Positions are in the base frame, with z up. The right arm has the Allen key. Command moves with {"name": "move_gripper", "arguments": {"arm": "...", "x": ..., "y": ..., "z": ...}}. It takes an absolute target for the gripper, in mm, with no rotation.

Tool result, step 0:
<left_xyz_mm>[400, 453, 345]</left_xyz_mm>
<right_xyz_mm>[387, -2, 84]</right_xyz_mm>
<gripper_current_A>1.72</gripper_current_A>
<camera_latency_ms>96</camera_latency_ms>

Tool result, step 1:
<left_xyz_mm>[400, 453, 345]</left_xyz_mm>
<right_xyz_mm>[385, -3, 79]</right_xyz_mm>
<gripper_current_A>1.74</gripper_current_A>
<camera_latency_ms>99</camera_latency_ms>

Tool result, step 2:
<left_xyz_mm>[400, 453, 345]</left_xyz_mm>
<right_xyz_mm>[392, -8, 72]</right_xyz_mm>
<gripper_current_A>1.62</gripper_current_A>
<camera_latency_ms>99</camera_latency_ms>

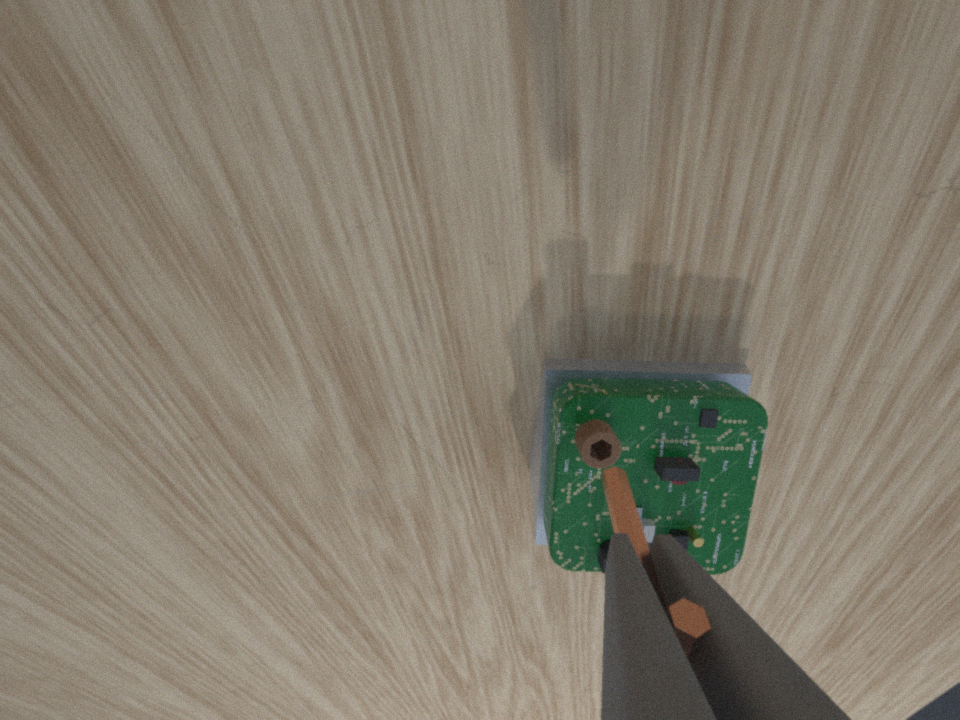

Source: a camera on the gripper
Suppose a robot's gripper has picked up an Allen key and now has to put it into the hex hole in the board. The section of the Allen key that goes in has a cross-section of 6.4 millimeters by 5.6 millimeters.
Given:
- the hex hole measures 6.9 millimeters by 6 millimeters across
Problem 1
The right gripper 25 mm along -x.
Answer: {"name": "move_gripper", "arguments": {"arm": "right", "x": 367, "y": -8, "z": 72}}
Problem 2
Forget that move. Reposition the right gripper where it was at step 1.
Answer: {"name": "move_gripper", "arguments": {"arm": "right", "x": 385, "y": -3, "z": 79}}
